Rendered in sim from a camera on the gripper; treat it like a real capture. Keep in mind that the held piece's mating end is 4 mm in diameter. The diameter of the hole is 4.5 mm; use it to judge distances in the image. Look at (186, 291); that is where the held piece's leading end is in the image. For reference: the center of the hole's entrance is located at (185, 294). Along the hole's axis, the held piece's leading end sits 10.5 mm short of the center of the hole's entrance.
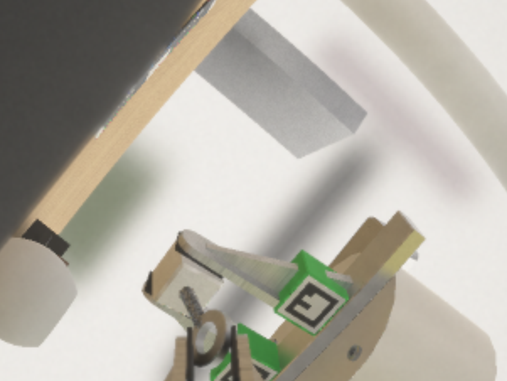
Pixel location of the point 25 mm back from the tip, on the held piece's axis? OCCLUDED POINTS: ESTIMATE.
(216, 351)

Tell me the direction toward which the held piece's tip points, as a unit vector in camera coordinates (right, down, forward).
[-0.31, -0.45, 0.83]

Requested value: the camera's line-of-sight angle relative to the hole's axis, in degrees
36.1 deg

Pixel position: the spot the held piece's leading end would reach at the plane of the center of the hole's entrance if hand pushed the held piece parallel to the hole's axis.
(183, 270)

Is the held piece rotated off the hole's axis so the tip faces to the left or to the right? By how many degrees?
Left, 11.9 deg

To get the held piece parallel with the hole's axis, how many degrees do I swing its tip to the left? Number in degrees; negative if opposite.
-11.9

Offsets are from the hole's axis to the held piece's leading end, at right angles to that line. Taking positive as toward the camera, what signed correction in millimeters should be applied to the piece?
-8 mm

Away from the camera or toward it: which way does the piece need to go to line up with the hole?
away

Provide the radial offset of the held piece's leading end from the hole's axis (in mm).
8 mm

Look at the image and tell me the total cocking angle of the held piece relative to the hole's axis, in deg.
11.9 deg
